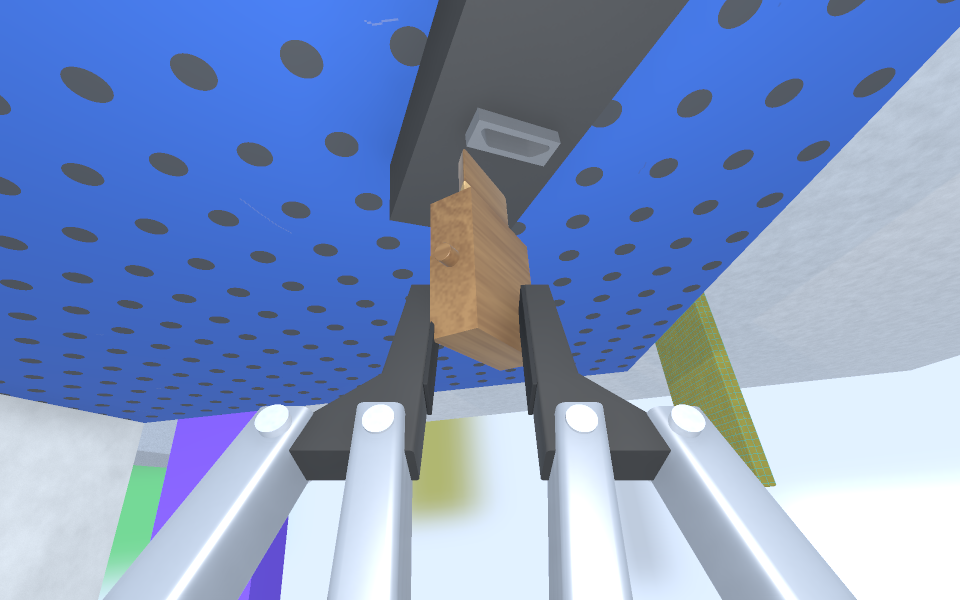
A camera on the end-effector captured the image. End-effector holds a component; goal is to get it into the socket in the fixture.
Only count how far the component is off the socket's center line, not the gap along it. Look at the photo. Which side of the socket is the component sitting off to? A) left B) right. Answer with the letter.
A

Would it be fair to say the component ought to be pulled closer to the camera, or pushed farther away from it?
pushed

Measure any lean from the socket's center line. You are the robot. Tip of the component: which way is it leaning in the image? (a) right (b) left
a

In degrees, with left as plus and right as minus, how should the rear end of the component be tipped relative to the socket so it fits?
-3°

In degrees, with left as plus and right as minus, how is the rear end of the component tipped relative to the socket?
+3°

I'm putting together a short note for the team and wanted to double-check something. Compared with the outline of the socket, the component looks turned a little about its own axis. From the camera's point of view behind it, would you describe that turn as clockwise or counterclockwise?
Clockwise

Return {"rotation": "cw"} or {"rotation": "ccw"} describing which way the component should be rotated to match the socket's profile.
{"rotation": "ccw"}

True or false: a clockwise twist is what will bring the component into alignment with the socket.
False
